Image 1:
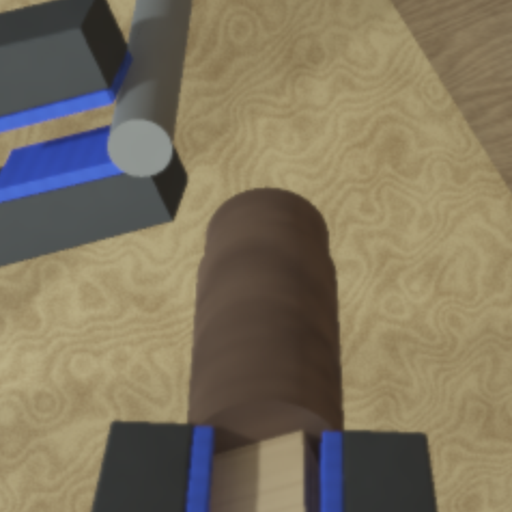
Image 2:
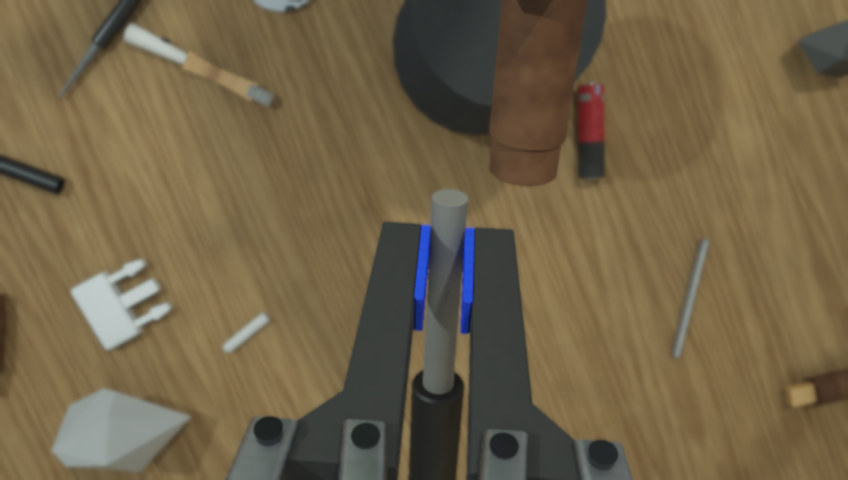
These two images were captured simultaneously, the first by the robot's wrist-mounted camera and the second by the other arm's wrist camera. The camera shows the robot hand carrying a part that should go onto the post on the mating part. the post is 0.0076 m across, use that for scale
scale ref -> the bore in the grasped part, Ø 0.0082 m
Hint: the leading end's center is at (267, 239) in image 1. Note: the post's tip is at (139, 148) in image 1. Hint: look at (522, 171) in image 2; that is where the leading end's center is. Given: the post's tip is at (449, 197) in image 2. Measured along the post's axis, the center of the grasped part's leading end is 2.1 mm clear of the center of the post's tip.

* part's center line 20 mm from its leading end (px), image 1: (266, 340)
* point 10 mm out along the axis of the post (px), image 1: (132, 194)
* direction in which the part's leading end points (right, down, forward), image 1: [0.04, -0.65, 0.76]
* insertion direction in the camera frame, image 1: [0.06, -0.65, 0.76]
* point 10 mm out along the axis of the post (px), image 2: (452, 154)
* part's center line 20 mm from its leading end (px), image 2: (533, 83)
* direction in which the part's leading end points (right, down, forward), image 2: [-0.04, 0.85, 0.52]
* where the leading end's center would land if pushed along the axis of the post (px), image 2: (521, 179)
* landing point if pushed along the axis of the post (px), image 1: (267, 229)

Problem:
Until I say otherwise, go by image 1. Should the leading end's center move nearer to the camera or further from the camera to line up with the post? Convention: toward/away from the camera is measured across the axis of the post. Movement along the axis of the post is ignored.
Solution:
nearer

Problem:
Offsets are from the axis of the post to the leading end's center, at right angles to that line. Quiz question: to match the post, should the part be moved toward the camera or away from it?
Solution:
Toward it

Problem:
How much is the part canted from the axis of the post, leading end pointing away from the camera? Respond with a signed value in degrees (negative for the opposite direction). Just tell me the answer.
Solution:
0

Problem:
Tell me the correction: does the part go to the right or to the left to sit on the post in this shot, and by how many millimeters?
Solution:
To the left, 16.1 millimeters

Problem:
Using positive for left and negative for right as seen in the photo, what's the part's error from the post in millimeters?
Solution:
-16.1 mm

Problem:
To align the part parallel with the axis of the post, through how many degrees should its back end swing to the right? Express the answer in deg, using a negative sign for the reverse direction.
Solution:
-1
